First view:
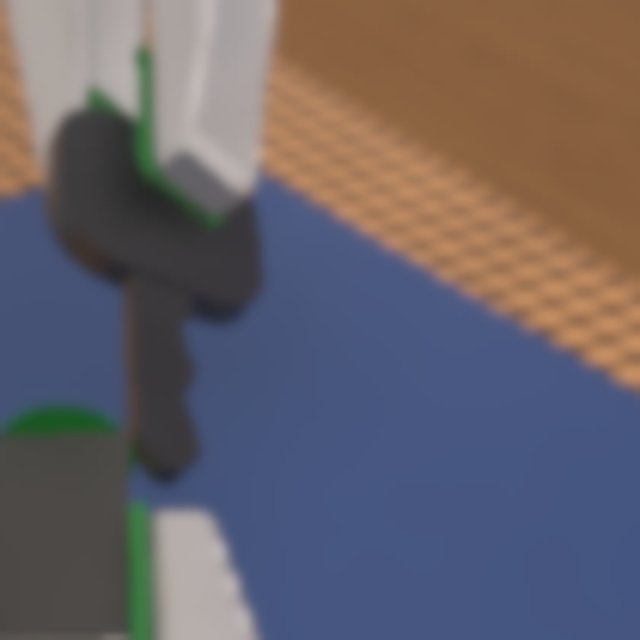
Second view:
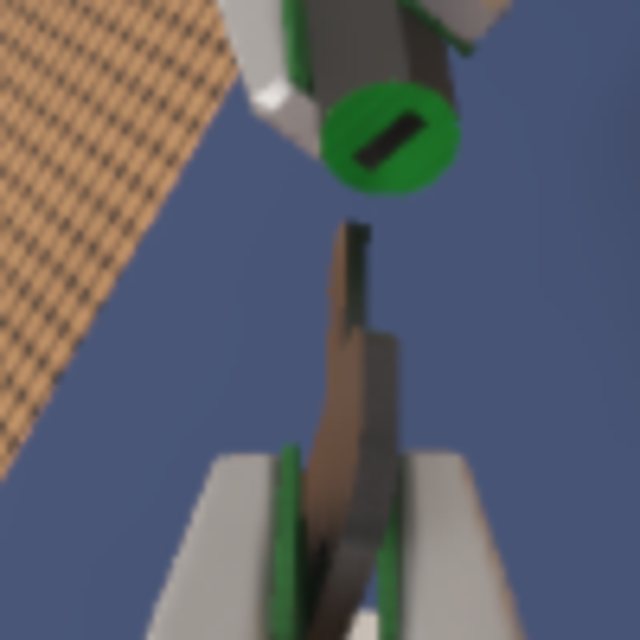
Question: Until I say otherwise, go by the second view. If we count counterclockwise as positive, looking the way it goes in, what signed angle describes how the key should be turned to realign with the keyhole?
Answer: -30°

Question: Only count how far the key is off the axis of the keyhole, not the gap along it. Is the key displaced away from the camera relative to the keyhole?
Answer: Yes

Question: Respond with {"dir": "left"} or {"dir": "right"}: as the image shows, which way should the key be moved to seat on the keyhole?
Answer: {"dir": "right"}

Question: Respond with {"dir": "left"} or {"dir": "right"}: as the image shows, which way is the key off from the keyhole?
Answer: {"dir": "left"}

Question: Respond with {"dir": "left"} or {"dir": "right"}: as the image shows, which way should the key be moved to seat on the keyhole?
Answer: {"dir": "right"}

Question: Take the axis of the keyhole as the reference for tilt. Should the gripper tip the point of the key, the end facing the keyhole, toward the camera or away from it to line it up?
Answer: Toward the camera

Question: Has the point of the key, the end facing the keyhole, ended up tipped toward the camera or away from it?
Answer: Away from it

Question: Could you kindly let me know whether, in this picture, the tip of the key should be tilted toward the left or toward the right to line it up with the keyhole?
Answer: The tip should be tilted toward the left.

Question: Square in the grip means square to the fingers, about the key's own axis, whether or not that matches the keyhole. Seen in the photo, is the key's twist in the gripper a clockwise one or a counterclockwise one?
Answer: It's a clockwise twist.
